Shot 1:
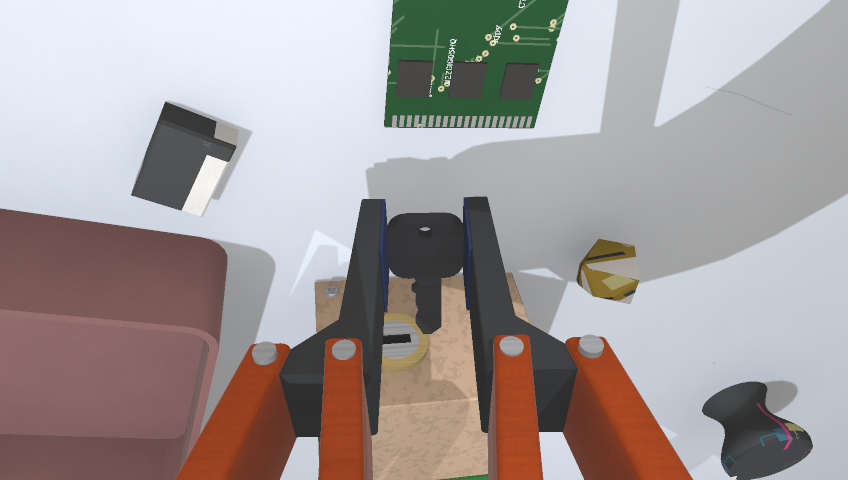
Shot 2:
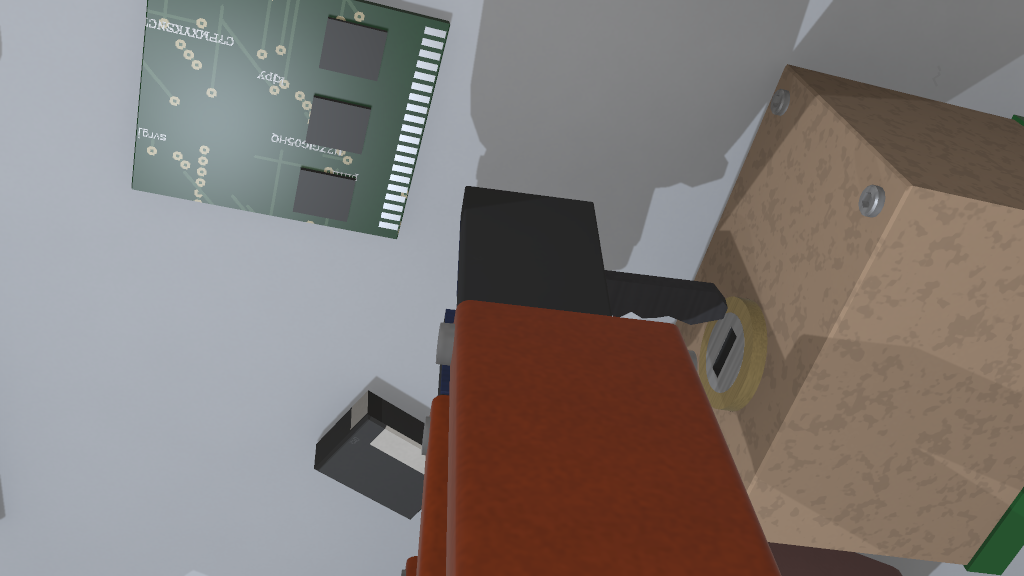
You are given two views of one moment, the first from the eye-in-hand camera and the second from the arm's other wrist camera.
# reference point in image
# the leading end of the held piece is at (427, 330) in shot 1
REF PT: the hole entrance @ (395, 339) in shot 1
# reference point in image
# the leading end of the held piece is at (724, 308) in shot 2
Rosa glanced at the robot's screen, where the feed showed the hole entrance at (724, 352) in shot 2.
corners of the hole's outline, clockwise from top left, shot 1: (379, 335), (409, 333), (411, 342), (381, 344)
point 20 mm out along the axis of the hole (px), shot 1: (400, 295)
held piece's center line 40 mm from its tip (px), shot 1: (425, 227)
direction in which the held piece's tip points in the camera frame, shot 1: [0.02, 0.77, 0.64]
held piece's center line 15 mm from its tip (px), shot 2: (639, 298)
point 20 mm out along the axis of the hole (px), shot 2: (620, 335)
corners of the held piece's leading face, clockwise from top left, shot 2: (725, 298), (727, 307), (723, 318), (720, 309)
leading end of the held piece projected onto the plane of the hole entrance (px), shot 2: (745, 312)
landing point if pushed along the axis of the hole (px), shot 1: (426, 339)
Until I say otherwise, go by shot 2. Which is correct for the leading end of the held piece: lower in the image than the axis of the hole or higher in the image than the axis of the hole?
higher
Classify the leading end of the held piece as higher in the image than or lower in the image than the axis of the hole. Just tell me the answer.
higher
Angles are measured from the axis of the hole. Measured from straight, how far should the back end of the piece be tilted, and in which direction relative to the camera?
7°, toward the camera
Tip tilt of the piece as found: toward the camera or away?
As found, the tip is tilted 7° toward the camera.
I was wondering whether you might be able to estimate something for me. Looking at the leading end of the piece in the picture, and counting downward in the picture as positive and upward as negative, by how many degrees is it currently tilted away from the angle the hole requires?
-3°
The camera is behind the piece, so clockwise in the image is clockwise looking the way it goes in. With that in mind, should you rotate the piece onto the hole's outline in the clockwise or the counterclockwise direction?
Rotate it in the counterclockwise direction.
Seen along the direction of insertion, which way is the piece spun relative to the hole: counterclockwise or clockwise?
It's spun clockwise.
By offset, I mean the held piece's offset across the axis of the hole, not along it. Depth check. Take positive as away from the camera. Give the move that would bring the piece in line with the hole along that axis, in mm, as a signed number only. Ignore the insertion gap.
+5.4
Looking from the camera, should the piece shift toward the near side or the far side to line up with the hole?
Far side
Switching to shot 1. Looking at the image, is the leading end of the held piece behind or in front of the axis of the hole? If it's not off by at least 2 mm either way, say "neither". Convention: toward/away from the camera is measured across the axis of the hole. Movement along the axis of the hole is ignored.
neither
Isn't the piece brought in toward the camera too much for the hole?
No
